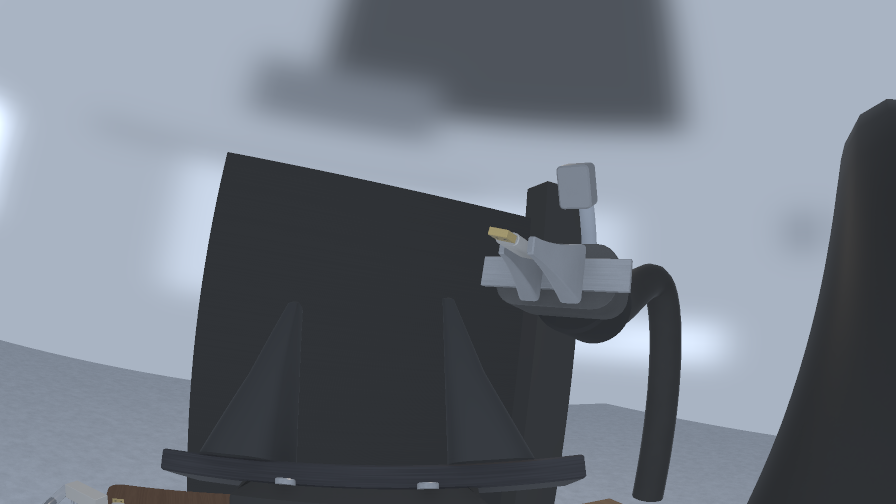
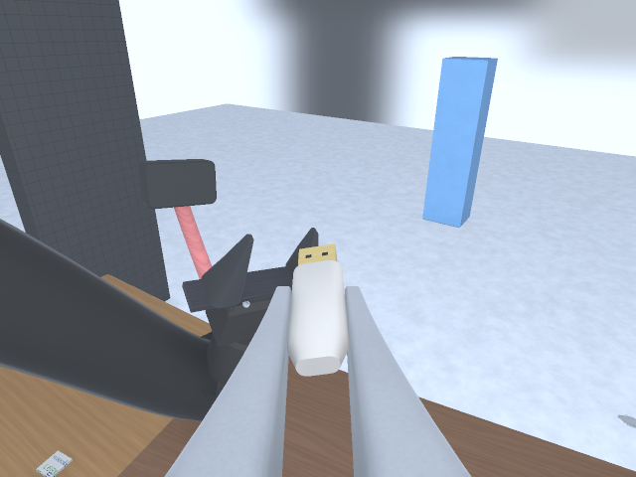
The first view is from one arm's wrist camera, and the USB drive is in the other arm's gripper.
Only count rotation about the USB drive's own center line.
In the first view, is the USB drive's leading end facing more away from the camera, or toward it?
toward
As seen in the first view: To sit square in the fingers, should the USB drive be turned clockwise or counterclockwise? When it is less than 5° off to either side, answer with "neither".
counterclockwise
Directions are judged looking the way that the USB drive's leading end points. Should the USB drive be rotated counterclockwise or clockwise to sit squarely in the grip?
clockwise
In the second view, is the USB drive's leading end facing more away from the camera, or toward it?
away
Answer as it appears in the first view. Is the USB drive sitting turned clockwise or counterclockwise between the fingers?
clockwise
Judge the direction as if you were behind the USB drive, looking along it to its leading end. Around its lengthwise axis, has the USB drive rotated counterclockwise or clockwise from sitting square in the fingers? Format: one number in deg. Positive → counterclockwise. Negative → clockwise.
+10
